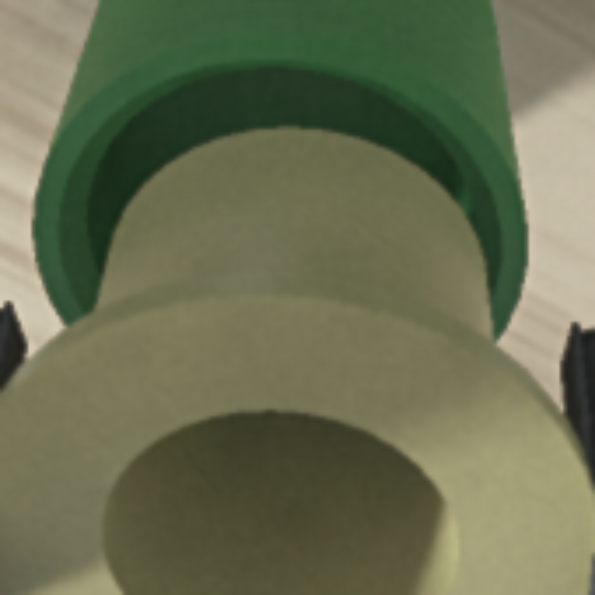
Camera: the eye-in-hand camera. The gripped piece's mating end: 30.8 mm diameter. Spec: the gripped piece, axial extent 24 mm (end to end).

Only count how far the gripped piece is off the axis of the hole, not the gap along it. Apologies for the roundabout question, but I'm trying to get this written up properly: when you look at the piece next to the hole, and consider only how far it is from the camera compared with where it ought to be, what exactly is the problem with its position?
It's too far from the camera

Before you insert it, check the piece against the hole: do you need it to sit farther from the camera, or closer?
Closer

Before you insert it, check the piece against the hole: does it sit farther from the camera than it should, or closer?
Farther

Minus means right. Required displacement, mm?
1.7 mm

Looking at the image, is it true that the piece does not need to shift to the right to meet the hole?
Yes

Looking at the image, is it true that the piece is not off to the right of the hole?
No
